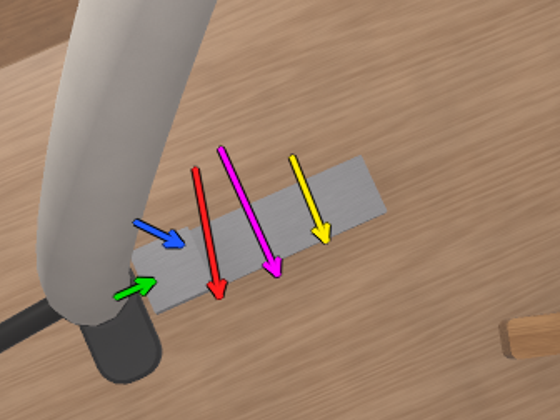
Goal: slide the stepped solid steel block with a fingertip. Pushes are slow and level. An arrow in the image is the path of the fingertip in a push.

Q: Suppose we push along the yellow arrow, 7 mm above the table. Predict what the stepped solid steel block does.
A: It slides, and turns clockwise by about 30° (seen from above).

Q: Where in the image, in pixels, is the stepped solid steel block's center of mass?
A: [228, 247]

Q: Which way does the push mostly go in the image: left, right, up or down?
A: down

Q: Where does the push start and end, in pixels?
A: From [292, 157] to [325, 240]
